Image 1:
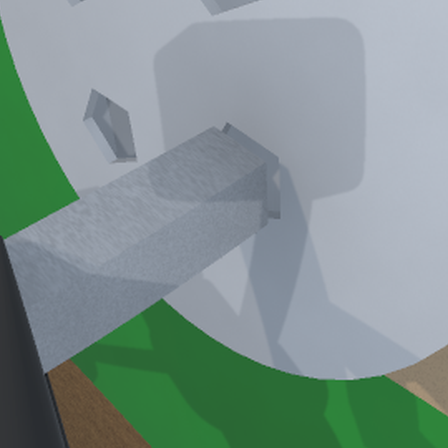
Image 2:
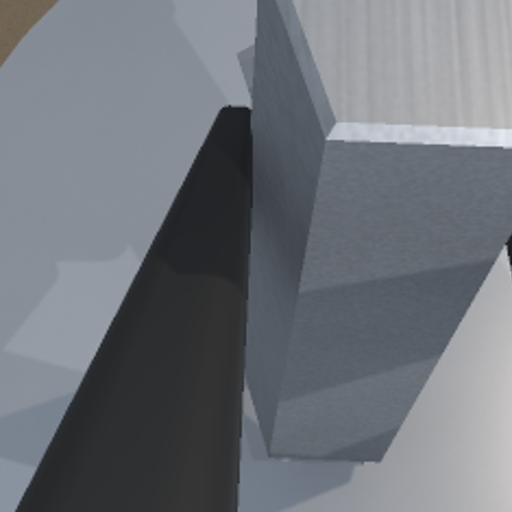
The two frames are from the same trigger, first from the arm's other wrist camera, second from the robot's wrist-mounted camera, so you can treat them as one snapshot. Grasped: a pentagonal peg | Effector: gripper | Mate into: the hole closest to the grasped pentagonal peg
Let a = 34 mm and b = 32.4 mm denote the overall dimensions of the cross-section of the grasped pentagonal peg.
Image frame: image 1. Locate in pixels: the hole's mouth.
[244, 175]

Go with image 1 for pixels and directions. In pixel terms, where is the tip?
[233, 178]

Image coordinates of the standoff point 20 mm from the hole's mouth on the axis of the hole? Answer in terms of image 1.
[204, 200]

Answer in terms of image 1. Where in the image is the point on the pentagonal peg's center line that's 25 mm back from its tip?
[180, 211]

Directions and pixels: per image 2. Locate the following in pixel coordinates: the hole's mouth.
[308, 386]

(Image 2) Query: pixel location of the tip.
[324, 384]

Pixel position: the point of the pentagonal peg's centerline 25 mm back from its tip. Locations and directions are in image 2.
[335, 346]

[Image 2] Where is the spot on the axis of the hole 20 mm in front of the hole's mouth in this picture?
[316, 357]

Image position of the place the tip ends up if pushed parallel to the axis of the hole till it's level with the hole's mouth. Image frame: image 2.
[321, 394]

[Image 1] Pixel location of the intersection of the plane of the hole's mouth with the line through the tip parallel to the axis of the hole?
[247, 169]

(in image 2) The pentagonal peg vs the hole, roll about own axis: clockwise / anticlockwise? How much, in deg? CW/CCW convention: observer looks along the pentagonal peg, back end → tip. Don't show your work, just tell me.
0 degrees

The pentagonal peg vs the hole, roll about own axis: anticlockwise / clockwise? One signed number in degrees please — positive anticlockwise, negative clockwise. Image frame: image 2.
0

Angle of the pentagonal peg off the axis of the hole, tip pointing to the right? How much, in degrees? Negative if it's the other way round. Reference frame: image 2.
0

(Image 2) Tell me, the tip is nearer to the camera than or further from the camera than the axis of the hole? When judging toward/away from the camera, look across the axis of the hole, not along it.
Nearer

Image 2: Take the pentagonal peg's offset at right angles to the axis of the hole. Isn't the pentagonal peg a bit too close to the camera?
Yes

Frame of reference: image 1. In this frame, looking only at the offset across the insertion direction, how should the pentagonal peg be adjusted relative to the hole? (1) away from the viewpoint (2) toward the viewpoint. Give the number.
1

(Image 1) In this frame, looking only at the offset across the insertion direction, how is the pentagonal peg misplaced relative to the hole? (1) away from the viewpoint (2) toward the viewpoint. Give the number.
2

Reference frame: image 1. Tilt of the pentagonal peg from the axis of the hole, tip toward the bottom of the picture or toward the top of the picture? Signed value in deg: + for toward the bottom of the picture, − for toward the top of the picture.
0
